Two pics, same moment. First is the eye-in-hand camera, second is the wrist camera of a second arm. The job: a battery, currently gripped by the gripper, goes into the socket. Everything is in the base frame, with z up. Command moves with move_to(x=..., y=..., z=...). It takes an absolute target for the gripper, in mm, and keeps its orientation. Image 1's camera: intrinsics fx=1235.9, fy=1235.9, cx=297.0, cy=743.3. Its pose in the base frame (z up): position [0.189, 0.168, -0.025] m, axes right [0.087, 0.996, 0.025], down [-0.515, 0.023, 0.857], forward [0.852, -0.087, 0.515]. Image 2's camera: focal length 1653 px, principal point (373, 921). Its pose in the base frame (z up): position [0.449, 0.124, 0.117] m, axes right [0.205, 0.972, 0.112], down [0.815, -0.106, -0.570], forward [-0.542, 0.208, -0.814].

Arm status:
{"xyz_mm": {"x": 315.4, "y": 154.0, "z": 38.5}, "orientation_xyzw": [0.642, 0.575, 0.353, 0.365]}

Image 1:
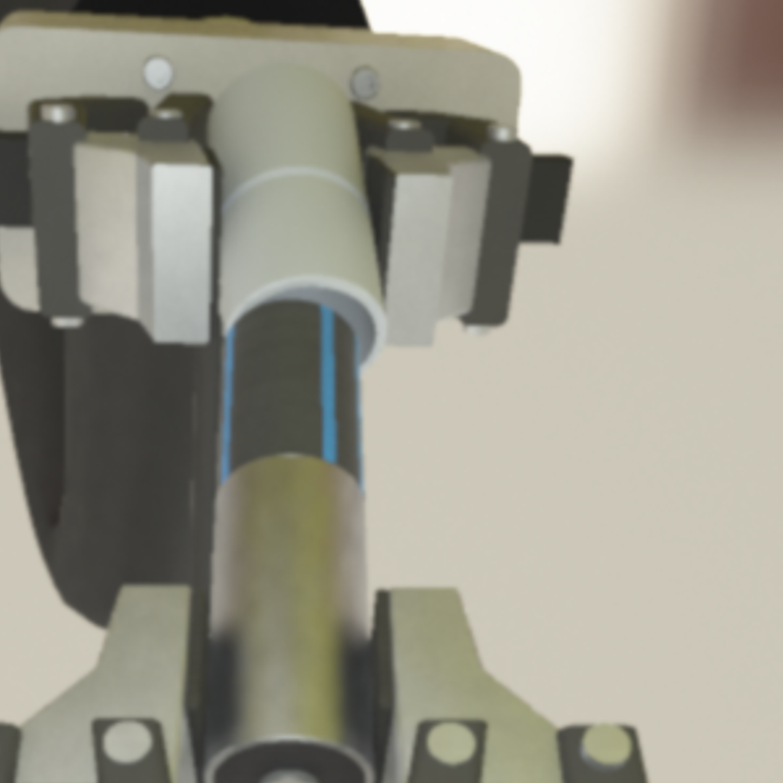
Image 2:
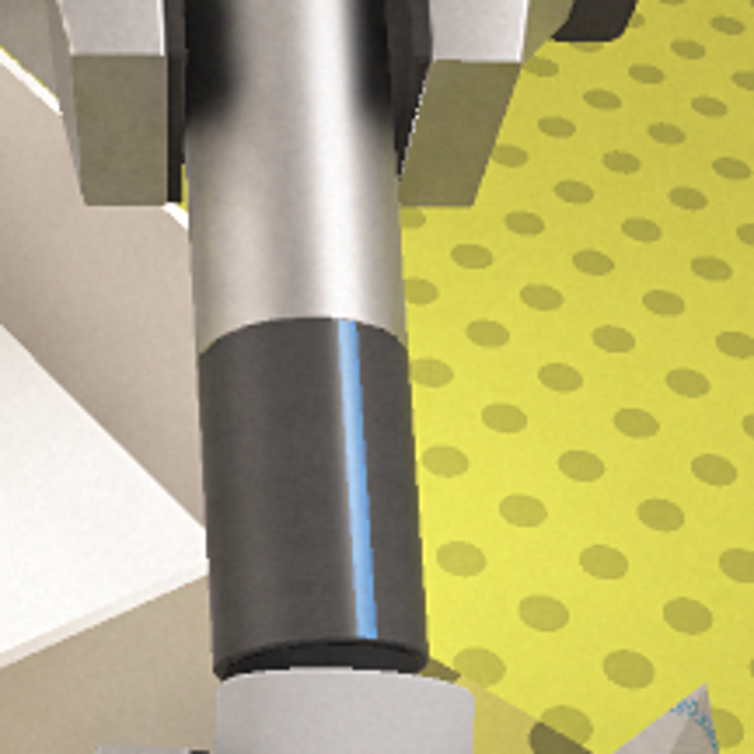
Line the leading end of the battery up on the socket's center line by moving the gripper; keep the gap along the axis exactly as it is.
move_to(x=315.6, y=156.1, z=38.2)
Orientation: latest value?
[0.642, 0.575, 0.353, 0.365]
